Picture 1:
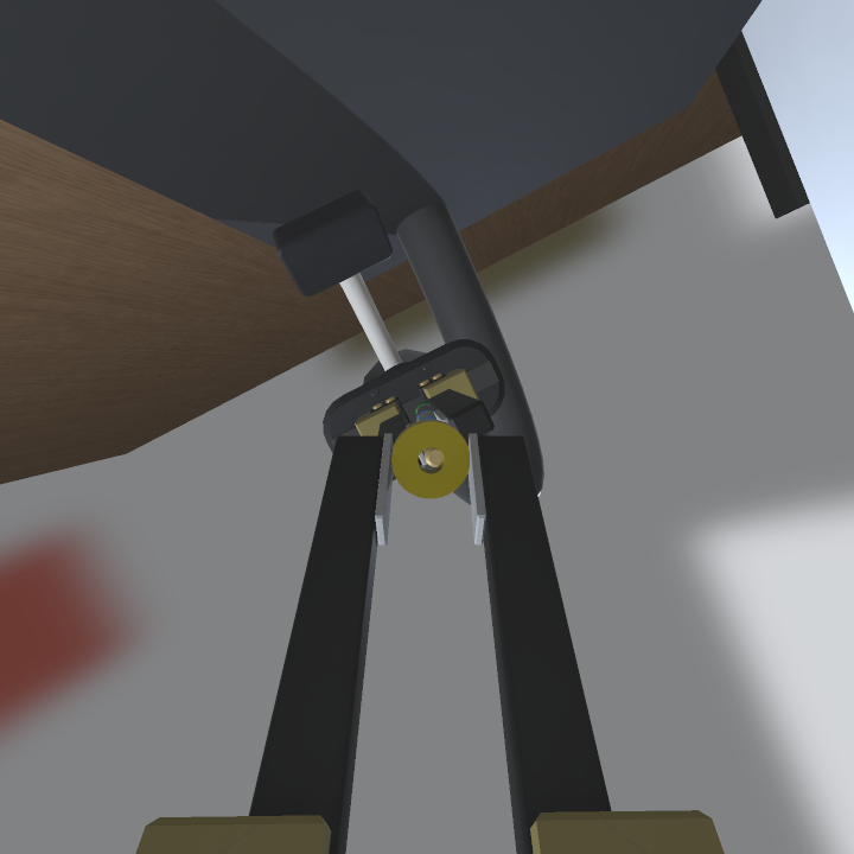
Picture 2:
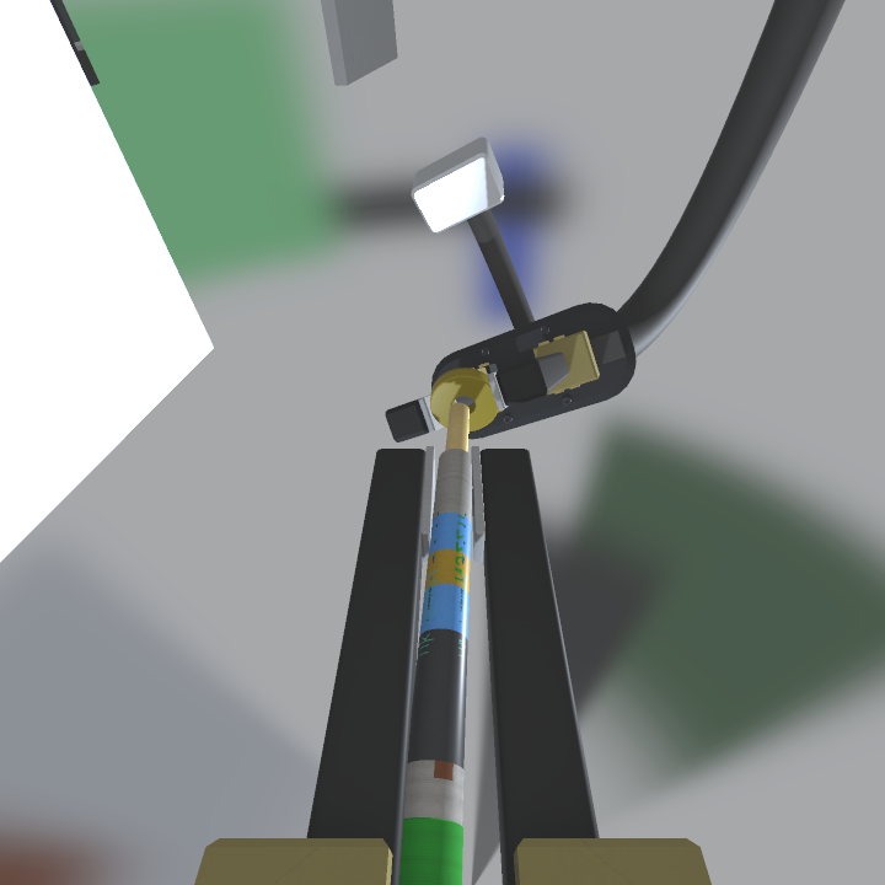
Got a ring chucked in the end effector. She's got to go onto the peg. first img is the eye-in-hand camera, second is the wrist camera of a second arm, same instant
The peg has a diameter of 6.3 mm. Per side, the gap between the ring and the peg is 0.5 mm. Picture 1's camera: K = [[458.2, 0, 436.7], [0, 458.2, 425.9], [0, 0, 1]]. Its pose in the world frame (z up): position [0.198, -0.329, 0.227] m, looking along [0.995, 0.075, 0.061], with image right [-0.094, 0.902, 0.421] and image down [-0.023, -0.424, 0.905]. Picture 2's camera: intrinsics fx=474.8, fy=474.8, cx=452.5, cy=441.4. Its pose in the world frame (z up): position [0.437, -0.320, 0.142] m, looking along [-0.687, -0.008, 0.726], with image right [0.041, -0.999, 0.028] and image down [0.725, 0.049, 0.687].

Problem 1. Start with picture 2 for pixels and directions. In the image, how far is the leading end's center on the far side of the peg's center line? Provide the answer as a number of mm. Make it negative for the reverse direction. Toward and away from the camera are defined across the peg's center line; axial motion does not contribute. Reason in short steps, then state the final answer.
Picture 2: leading end at x=464, y=405, peg at x=459, y=409
Picture 1: leading end at x=430, y=456, peg at x=436, y=457
Let g be the gap along the axis, d the offset away from picture 2's camera, and s the offset to the right in picture 2
s ≈ 1.4 mm
In picture 2 it looks 1.1 mm out along the axis: 0.6 g - 0.8 d + 0.01 s = 1.1
In picture 1 it looks -0.5 mm out along the axis: 0.22 g + 0.94 d + 0.26 s = -0.5
Solving: g = 0.4 mm, d = -1.0 mm
Answer: -1.0
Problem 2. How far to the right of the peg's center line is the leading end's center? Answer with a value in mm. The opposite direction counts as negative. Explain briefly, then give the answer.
Leading end at x=464, y=405, peg at x=459, y=409
Gap along the axis ≈ 0.5 mm
Pushed straight on, it lands at x=464, y=406
Its miss has a component of 4.6 px right
Scale that way ≈ 3.2 px/mm
Offset = 4.6 / 3.2 = 1.4 mm
Answer: 1.4
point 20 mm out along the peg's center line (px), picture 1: x=440, y=475
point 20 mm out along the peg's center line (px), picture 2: x=461, y=374
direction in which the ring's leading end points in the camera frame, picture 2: [-0.03, 0.65, -0.76]
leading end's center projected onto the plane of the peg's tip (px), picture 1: x=430, y=456
